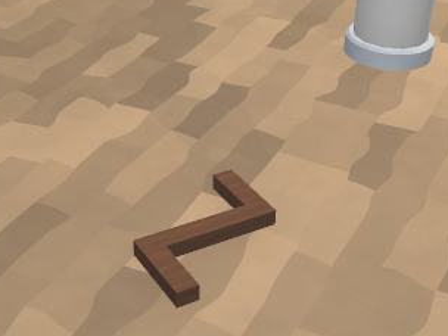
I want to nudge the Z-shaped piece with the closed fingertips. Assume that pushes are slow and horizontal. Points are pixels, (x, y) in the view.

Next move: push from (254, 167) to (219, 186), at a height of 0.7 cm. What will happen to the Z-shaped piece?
It slides, and turns counterclockwise by about 10° (seen from above).
